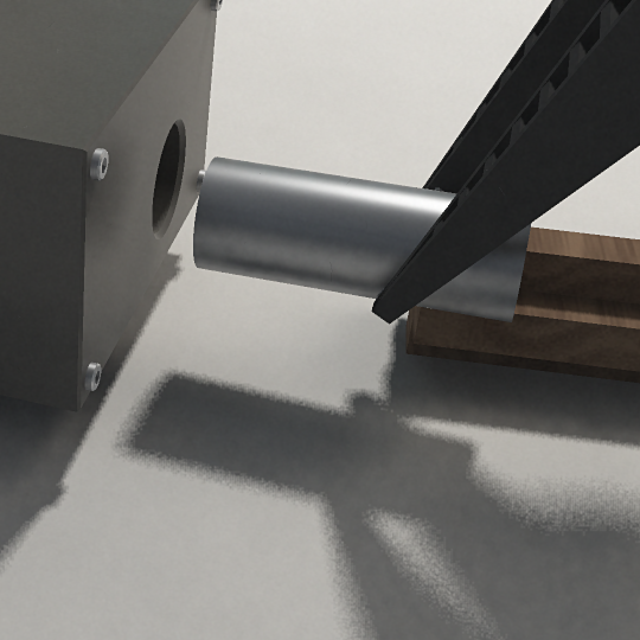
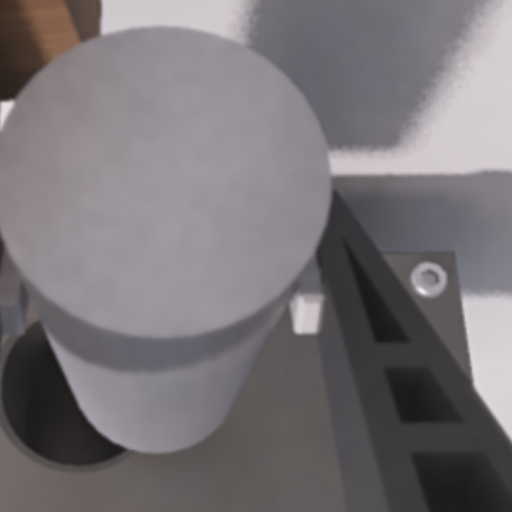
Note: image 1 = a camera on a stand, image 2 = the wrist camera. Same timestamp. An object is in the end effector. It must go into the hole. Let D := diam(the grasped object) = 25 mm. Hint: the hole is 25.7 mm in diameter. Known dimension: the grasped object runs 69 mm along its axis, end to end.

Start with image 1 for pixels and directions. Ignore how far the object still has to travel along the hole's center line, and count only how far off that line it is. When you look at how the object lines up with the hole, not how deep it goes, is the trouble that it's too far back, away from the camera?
No

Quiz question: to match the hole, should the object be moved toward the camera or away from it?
Away from it

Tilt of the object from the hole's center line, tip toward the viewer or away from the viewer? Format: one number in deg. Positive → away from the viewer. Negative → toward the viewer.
1

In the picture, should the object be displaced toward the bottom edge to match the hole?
No

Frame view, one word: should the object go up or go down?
up

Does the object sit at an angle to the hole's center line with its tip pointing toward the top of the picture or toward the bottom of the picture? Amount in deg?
down, 1°

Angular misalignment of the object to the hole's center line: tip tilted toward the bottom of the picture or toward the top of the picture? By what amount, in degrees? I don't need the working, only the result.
down, 1°
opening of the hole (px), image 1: [169, 179]
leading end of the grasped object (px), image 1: [207, 212]
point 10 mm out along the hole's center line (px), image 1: [211, 187]
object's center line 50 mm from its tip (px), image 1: [433, 249]
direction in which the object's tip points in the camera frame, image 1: [-0.96, -0.18, 0.22]
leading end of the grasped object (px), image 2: [156, 364]
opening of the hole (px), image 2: [80, 381]
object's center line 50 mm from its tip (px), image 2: [159, 253]
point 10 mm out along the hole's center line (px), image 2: [75, 366]
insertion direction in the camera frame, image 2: [0.01, 0.39, 0.92]
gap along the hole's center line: 12.3 mm
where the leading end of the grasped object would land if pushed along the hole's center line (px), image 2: [156, 383]
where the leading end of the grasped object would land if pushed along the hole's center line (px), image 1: [154, 202]
